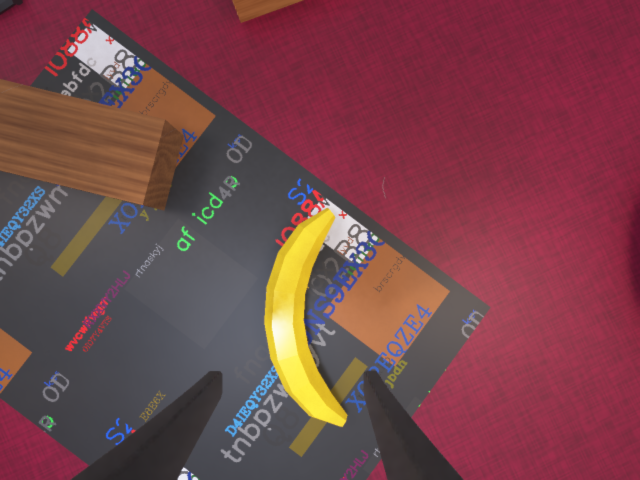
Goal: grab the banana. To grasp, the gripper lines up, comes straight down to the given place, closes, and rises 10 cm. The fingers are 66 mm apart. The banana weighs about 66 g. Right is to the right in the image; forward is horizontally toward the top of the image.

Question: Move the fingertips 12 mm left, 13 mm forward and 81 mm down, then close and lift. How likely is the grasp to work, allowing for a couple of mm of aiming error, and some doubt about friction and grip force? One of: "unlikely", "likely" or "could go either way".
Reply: could go either way

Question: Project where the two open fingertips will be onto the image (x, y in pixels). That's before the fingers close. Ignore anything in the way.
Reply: [237, 319] and [329, 319]

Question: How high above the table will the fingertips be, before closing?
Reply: 15 mm

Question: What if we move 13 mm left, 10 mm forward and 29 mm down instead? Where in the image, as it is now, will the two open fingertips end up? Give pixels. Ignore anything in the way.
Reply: [214, 343] and [333, 343]

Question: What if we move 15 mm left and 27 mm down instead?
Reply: [209, 363] and [329, 363]
